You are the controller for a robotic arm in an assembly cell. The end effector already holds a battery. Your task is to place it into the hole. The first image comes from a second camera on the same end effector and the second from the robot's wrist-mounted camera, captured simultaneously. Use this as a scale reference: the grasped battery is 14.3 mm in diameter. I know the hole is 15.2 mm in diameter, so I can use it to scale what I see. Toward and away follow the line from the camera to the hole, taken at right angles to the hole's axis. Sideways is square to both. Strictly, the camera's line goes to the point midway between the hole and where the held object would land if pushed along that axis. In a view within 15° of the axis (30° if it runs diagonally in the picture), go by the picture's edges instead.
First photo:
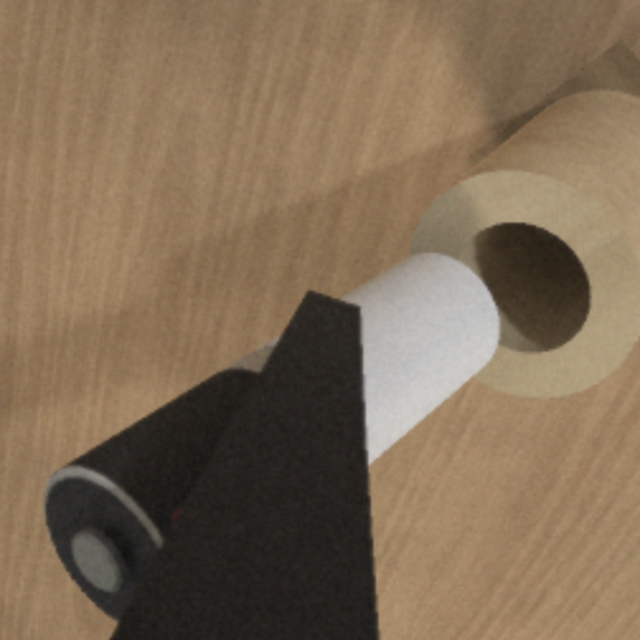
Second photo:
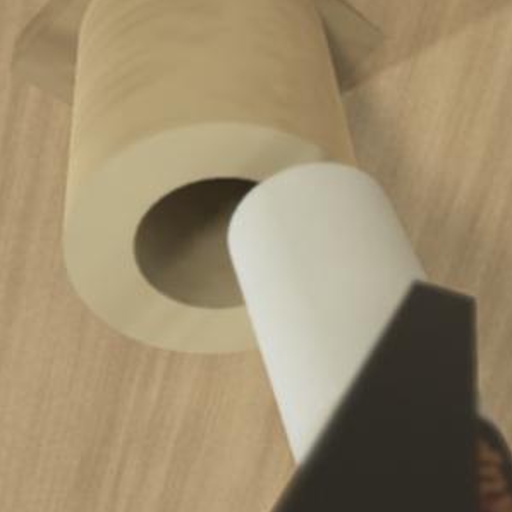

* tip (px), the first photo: [441, 315]
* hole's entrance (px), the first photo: [521, 289]
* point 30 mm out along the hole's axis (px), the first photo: [406, 431]
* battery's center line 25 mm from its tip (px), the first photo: [303, 414]
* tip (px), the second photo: [310, 226]
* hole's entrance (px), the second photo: [223, 245]
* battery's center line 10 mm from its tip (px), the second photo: [338, 296]
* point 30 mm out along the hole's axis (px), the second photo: [244, 492]
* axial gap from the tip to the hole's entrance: 3.4 mm
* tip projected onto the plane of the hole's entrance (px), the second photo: [306, 204]
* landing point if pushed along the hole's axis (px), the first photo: [453, 302]
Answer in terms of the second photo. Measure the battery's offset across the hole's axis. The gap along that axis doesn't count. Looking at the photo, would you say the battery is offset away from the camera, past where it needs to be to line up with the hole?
No
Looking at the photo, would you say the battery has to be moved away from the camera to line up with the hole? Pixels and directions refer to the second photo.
Yes
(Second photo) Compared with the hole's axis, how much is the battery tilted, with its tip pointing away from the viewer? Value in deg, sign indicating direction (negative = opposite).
-2
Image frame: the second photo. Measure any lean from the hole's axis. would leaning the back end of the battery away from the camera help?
no
